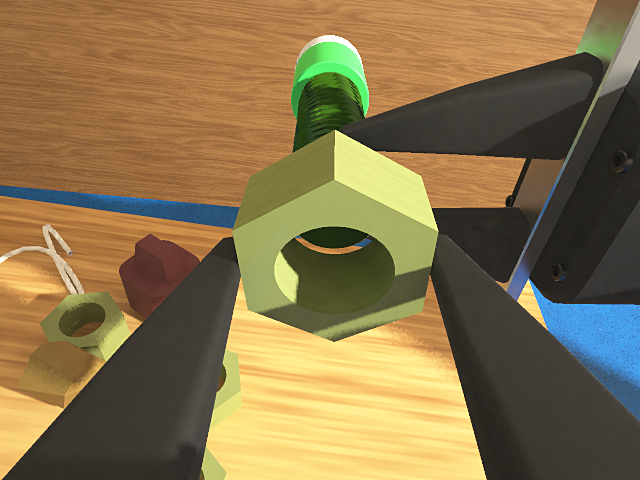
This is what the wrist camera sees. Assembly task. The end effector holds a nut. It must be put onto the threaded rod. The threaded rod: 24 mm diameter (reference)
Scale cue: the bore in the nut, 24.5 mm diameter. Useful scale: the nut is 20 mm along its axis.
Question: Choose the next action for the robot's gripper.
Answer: It's lined up and straight, so guide it straight on.
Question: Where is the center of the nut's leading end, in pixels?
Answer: [334, 215]
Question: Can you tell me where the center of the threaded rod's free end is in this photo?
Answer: [334, 214]
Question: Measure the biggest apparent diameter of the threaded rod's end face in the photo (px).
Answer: 89
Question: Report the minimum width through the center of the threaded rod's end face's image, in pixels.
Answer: 72
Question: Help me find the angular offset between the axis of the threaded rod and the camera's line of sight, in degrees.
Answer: 36
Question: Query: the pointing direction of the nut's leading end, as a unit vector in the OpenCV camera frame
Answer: [0.03, -0.63, 0.78]
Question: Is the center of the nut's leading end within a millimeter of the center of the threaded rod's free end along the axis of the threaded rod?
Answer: yes
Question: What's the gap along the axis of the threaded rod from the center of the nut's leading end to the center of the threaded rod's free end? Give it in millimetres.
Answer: 0.7 mm
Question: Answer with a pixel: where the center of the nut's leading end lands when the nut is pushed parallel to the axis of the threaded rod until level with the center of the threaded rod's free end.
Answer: [334, 214]
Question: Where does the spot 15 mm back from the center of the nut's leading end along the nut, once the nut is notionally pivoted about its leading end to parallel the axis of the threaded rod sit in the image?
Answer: [336, 256]
